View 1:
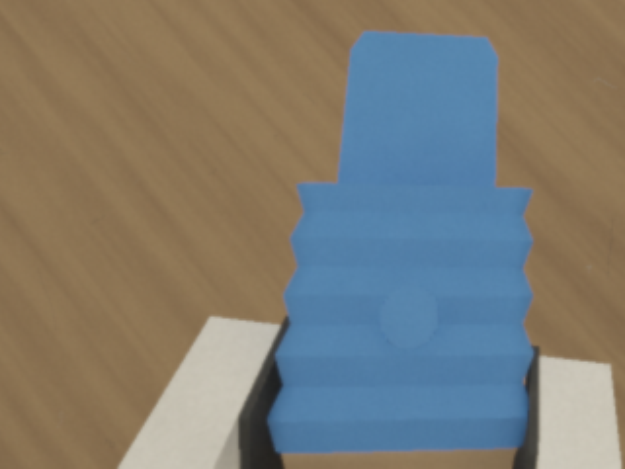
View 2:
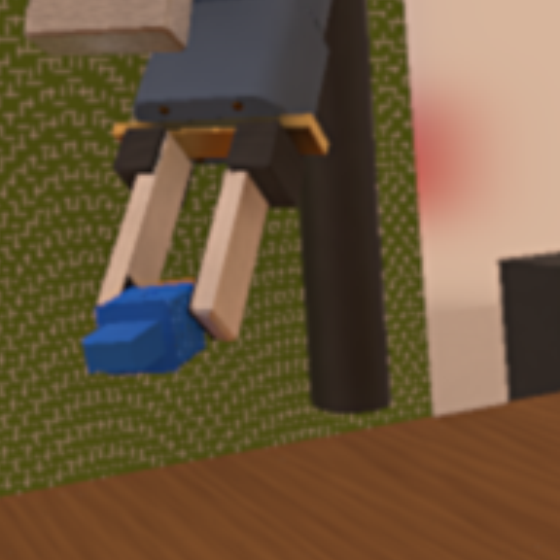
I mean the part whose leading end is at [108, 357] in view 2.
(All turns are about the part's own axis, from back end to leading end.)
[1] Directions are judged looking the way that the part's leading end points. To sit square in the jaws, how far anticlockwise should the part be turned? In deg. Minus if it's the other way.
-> 5.2

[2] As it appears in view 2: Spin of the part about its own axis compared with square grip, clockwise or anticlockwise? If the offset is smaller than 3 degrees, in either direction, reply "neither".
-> anticlockwise

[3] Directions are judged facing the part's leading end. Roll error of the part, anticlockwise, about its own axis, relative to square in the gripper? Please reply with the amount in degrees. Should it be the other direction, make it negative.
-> 5.2

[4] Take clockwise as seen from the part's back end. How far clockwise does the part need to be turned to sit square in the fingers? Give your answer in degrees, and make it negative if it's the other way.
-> -5.2
